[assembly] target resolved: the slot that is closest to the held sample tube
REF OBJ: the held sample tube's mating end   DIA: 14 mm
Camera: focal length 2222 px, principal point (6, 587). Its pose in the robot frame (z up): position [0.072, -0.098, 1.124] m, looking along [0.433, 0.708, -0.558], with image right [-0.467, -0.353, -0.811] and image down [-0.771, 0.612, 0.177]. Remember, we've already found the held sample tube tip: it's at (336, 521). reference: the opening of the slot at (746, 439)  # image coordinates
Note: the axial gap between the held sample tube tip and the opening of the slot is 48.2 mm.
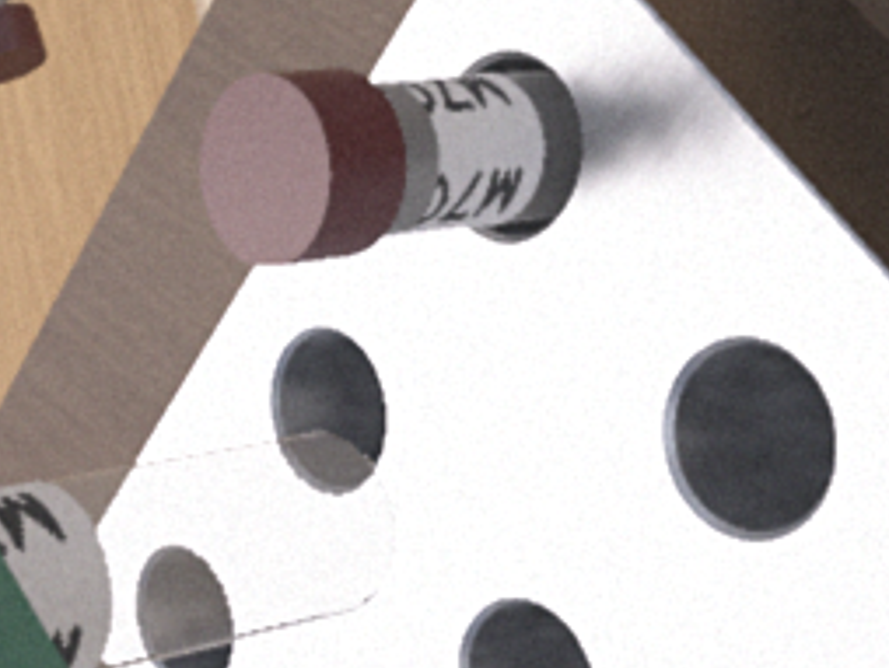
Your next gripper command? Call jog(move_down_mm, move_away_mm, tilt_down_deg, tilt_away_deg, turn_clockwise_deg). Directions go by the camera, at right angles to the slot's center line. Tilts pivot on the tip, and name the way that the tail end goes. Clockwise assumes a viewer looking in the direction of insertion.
jog(0.7, -0.9, 0, 0, 0)

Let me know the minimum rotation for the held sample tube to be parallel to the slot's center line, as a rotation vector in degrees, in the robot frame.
[0, 0, 0]

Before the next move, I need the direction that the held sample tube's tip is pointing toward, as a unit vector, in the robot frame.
[0.00, 0.01, -1.00]
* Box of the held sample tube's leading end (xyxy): [279, 439, 396, 603]
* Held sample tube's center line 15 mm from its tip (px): (184, 553)
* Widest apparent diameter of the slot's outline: 190 px
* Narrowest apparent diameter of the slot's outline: 159 px
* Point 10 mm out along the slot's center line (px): (672, 456)
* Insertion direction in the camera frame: [0.81, -0.18, 0.56]
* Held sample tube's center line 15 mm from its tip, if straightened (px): (184, 555)
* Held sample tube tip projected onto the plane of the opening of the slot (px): (736, 433)
